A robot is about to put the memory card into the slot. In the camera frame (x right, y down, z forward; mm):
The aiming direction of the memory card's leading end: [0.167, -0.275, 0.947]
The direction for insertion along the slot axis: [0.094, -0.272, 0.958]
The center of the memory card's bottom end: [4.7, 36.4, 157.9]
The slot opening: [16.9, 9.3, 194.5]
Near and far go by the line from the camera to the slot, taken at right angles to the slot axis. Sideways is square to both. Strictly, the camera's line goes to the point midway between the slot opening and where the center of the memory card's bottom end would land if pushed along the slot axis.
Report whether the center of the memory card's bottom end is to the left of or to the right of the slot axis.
left
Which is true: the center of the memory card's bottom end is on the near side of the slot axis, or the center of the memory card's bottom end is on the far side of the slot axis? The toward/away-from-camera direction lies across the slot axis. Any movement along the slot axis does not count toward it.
far side
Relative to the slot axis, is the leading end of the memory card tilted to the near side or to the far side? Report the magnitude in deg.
1 deg to the near side
